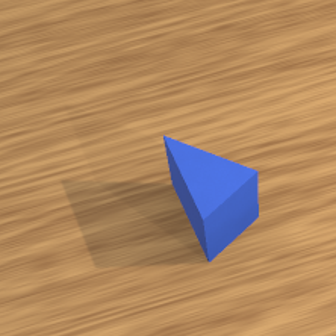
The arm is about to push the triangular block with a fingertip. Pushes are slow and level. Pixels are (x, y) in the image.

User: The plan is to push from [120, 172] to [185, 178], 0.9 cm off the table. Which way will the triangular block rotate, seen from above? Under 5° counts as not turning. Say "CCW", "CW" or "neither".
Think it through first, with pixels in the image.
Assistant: In the image, it goes mostly right.
The center of mass is at [210, 198]. Projected to the push's height, it's at [211, 212].
The push's line passes above the center of mass.
Pushing right, above the center of mass, turns it clockwise.
Answer: CW
